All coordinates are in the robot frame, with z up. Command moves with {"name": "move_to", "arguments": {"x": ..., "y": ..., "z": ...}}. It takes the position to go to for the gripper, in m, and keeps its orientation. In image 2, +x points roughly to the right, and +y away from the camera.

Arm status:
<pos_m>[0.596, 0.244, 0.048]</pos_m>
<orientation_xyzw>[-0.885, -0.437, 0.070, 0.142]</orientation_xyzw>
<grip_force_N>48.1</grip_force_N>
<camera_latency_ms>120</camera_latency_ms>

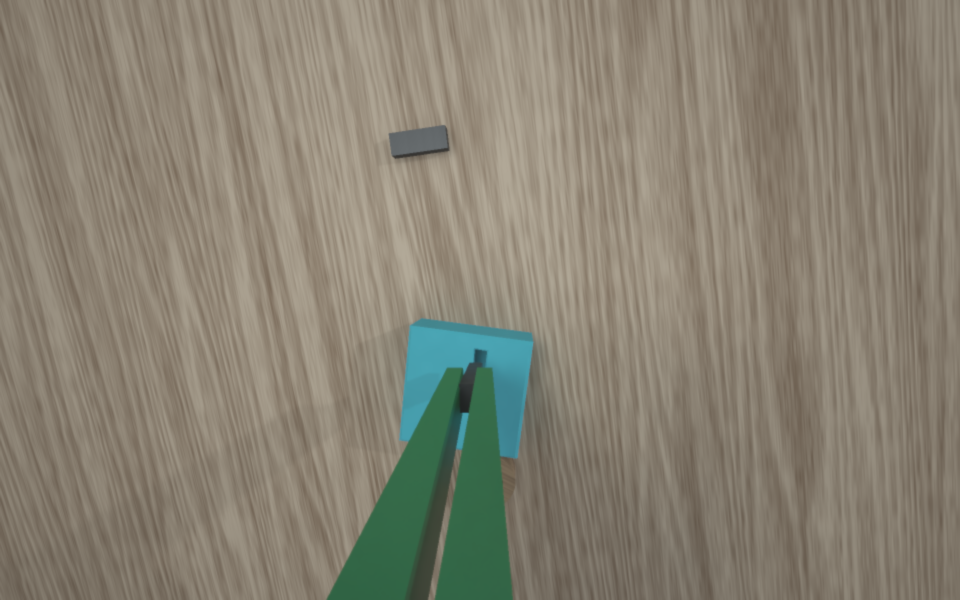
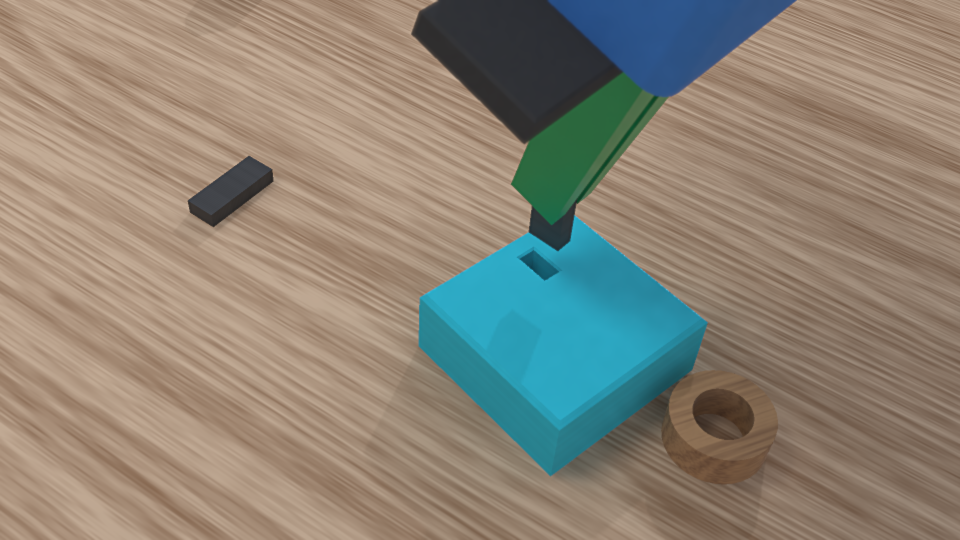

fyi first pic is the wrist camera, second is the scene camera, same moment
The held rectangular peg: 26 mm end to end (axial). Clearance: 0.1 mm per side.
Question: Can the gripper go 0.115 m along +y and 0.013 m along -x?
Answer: {"name": "move_to", "arguments": {"x": 0.583, "y": 0.359, "z": 0.048}}
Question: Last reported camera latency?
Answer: 120 ms
